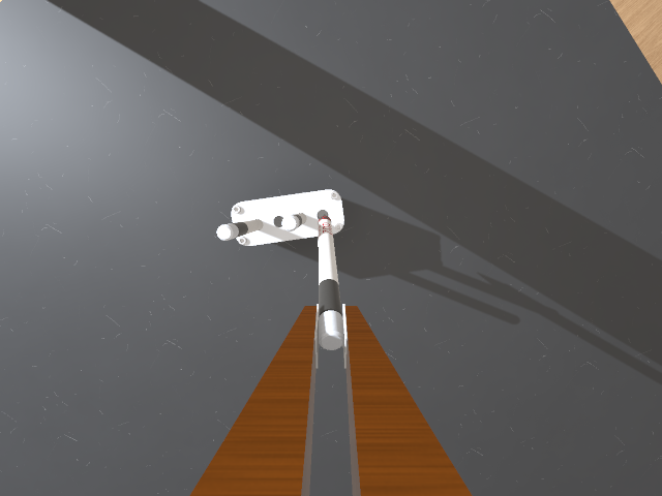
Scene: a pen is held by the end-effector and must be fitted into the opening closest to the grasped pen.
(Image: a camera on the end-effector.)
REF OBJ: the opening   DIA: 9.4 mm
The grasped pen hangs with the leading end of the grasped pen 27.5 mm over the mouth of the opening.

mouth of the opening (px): (322, 215)
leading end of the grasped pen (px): (324, 214)
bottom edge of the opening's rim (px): (322, 221)
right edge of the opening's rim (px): (328, 215)
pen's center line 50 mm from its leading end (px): (326, 246)
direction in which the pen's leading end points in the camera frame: [-0.04, -0.46, 0.89]
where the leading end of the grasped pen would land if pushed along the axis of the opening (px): (324, 214)
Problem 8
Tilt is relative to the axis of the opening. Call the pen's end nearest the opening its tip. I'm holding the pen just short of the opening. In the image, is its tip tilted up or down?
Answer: Up
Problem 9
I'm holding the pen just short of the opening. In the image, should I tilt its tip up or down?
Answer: Down
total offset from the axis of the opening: 1.7 mm
